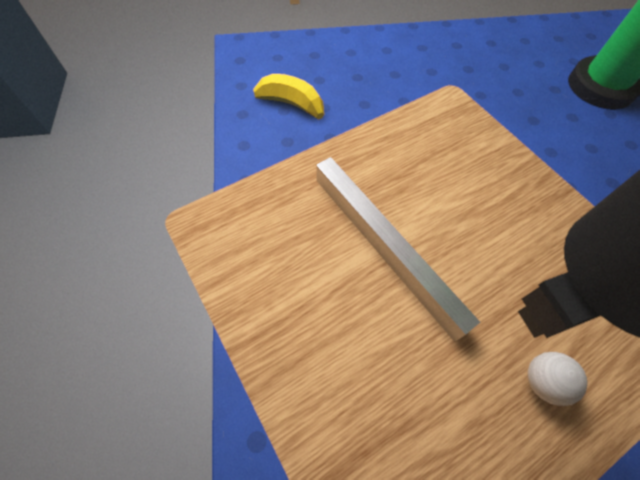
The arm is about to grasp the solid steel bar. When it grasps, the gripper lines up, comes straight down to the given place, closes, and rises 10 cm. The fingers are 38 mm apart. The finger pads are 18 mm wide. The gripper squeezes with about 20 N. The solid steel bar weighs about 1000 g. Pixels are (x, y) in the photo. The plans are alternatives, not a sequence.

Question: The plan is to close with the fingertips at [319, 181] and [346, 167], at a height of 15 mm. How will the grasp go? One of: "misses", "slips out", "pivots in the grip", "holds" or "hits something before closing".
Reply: pivots in the grip

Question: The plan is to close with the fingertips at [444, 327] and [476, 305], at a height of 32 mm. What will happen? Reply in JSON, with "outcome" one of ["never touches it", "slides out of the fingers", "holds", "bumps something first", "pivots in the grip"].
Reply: {"outcome": "never touches it"}

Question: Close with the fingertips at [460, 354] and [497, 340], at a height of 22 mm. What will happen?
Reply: The fingers miss it, and close on air.

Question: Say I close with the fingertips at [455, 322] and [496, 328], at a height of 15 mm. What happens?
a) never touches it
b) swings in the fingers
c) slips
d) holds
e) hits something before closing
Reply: e

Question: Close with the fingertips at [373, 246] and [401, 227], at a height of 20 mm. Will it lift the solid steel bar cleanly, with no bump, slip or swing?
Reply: Yes

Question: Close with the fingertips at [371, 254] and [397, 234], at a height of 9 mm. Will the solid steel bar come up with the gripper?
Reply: Yes.
